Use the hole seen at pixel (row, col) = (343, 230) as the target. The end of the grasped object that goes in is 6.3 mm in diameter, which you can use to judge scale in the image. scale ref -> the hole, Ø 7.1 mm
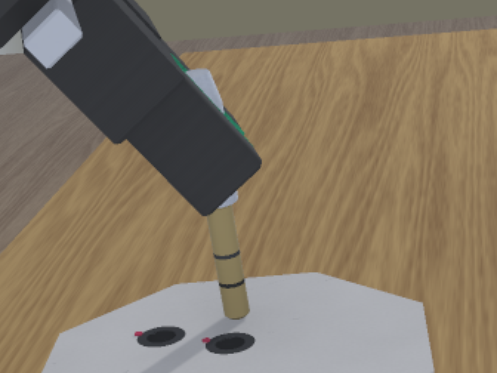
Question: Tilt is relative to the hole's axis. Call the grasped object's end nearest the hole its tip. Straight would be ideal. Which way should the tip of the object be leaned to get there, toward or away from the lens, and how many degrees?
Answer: Toward the lens, 3°
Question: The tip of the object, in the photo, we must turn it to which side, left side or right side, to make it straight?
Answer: left
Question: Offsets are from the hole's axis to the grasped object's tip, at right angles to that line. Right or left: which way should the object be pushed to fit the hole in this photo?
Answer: It should be pushed to the left.
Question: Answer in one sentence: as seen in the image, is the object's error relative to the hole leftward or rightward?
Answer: Its error is rightward.
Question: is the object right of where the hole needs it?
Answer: yes
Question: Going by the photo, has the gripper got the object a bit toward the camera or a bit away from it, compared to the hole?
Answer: A bit away from the camera, 15.1 mm.
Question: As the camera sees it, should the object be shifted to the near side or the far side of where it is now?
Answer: the near side
